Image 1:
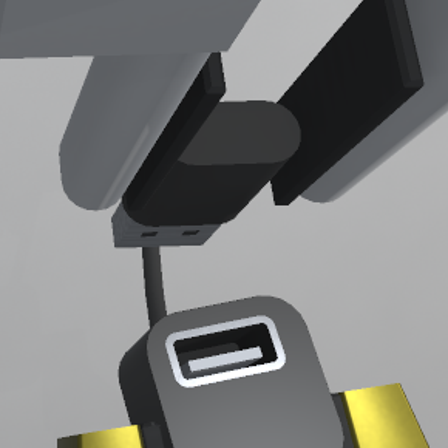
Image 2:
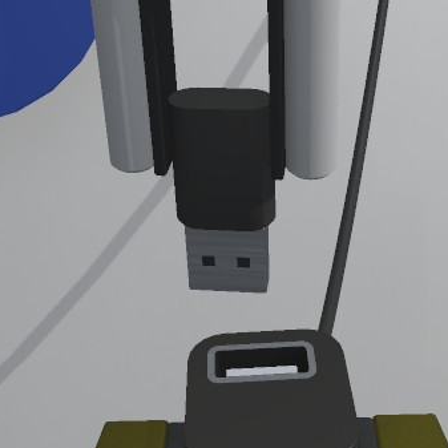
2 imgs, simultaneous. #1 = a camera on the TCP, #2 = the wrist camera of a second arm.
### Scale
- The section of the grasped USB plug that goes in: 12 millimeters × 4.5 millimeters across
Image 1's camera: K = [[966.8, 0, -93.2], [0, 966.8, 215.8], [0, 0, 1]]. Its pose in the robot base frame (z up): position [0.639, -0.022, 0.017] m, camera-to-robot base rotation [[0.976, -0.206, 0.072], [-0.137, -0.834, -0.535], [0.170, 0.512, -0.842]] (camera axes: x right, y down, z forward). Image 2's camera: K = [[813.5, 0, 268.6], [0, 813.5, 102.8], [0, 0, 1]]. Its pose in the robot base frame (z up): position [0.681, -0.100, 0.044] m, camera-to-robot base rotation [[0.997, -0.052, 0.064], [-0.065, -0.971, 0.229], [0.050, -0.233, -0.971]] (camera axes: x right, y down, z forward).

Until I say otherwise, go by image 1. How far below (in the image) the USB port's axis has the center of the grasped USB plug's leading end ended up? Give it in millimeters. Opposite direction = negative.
-16
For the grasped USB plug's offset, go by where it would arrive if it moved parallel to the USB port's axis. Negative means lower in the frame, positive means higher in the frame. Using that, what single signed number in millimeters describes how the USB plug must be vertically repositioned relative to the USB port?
-16 mm
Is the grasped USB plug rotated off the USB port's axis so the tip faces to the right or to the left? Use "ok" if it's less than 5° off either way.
ok
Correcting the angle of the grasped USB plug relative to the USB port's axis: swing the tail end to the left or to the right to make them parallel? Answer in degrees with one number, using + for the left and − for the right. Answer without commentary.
0
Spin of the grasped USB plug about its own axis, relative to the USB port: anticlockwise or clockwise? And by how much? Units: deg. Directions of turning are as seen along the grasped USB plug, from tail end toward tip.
clockwise, 9°
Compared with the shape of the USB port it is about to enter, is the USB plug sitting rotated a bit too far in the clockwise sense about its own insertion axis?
Yes
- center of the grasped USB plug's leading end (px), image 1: (156, 231)
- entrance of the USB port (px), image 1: (225, 351)
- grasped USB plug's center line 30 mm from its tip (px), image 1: (225, 138)
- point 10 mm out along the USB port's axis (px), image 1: (251, 333)
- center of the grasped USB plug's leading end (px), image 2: (229, 283)
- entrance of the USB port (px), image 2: (261, 361)
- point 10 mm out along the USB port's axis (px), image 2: (259, 302)
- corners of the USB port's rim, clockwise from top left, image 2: (214, 351), (305, 345), (309, 372), (214, 378)
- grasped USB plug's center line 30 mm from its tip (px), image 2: (220, 108)
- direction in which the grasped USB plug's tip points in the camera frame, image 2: [0.02, 0.91, 0.42]
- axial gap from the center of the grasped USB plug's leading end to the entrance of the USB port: 0 mm
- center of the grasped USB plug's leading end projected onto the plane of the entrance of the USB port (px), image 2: (229, 284)
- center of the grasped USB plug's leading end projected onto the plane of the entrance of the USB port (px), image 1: (156, 231)
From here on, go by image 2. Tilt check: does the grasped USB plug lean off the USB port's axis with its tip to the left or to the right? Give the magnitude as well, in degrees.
0°
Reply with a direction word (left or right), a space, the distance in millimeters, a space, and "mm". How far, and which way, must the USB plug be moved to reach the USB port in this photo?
right 4 mm
